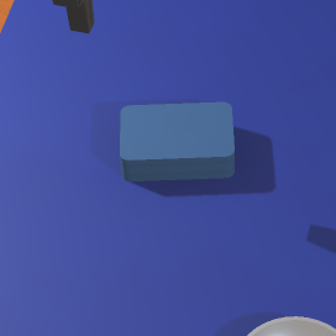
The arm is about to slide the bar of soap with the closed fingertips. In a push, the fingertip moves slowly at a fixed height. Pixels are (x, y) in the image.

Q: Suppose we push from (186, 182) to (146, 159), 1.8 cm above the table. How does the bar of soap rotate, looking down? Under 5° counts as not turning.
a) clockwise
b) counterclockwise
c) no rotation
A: a
